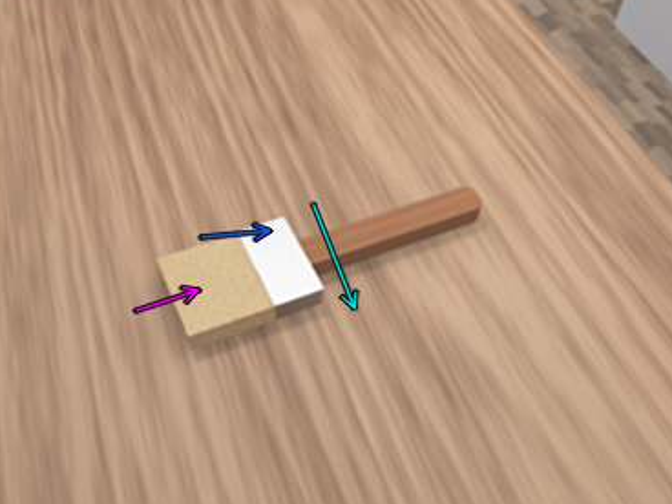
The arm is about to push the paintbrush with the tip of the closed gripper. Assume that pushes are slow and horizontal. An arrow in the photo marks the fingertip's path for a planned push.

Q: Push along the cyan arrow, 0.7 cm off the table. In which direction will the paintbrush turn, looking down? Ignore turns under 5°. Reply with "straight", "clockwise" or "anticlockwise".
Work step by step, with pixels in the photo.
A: The push goes from (313, 204) to (354, 307).
In the photo, it goes mostly down.
The center of mass is at (299, 260).
The push's line passes right of the center of mass.
Pushing down, right of the center of mass, turns it clockwise.
Answer: clockwise
